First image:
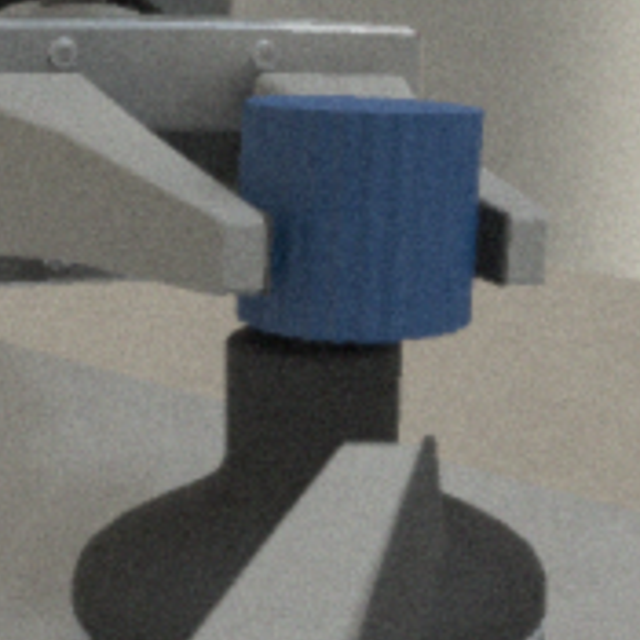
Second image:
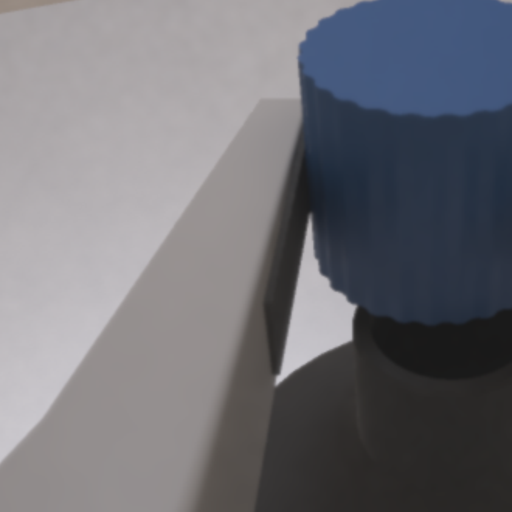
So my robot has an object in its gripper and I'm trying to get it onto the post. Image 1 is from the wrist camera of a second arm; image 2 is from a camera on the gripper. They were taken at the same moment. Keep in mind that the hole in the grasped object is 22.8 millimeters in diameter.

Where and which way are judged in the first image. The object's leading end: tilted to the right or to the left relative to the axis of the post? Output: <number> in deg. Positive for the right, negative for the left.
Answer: 0

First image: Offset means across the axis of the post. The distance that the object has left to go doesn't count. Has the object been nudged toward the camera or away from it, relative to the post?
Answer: Toward it

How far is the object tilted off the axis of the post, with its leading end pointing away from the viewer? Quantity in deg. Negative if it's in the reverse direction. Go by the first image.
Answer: 0

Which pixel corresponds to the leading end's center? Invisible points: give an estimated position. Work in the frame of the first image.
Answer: (353, 316)

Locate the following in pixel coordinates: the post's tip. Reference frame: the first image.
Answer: (314, 337)

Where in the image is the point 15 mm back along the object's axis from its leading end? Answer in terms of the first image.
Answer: (359, 184)

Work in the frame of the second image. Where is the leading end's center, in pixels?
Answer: (435, 241)

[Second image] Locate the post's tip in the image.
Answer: (450, 319)

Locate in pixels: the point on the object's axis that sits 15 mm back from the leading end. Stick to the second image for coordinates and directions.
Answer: (435, 125)

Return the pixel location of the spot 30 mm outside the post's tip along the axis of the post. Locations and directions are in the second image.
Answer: (454, 66)

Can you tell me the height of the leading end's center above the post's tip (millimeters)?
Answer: 3.9

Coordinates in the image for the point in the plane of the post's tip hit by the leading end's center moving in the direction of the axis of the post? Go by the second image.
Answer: (435, 268)

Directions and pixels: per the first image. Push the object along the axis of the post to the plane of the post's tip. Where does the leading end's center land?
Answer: (351, 351)
